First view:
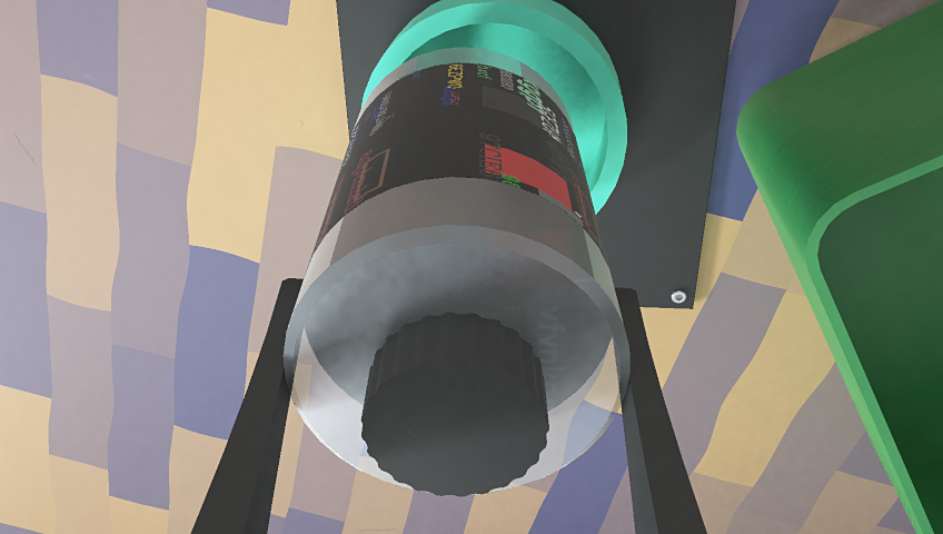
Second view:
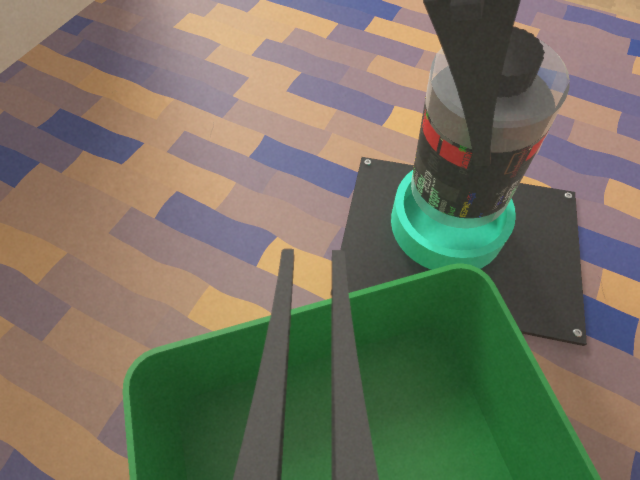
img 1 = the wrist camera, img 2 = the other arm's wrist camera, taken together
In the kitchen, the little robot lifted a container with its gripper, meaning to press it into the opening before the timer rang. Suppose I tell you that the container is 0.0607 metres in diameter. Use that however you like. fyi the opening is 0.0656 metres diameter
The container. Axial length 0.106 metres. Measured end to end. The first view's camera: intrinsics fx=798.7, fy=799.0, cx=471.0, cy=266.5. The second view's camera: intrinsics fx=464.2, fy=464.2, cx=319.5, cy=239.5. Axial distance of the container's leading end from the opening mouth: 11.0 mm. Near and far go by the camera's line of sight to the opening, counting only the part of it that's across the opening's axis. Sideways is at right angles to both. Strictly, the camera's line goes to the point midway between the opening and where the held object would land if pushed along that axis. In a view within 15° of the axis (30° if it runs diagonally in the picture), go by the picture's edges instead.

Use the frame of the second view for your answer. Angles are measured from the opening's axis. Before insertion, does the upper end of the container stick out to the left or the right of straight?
left
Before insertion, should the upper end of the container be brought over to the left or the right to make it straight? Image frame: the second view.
right
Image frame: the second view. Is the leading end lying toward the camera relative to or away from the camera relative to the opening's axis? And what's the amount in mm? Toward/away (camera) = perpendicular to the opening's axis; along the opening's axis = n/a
6.4 mm away
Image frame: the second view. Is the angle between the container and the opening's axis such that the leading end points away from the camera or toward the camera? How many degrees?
6 degrees away
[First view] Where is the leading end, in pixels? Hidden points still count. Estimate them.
x=464, y=154
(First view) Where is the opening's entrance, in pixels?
x=491, y=140
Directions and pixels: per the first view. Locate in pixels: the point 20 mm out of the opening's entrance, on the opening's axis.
x=485, y=167
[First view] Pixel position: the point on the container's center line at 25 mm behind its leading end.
x=462, y=197
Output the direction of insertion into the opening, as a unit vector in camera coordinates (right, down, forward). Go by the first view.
[0.10, -0.49, 0.87]
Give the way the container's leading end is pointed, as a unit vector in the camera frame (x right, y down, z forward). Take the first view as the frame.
[0.01, -0.54, 0.84]
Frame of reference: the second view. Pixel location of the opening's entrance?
x=454, y=205
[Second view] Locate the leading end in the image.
x=459, y=187
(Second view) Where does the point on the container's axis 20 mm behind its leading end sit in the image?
x=466, y=168
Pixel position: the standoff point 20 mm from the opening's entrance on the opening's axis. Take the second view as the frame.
x=462, y=186
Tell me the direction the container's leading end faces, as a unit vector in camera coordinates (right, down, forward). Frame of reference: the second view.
[0.08, 0.45, 0.89]
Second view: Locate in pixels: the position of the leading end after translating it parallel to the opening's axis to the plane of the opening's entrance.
x=455, y=197
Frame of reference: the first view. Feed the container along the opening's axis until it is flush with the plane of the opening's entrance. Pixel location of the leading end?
x=468, y=140
